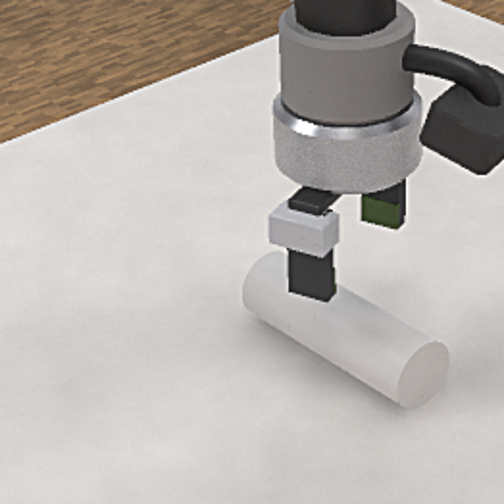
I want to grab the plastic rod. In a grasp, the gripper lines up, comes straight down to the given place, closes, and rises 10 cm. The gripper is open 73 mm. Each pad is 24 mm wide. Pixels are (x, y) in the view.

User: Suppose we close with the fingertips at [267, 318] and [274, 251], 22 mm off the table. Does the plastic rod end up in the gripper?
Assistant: No.
